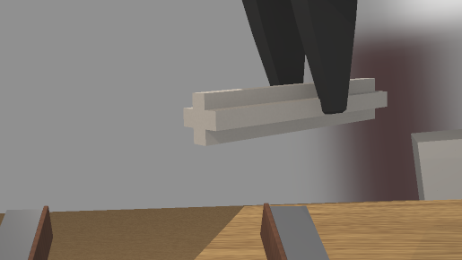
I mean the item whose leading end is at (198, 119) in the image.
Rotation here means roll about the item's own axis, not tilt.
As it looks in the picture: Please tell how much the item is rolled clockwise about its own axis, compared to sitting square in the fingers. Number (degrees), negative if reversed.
7
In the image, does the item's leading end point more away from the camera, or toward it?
toward
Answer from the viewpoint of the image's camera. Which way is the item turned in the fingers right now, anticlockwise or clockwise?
clockwise
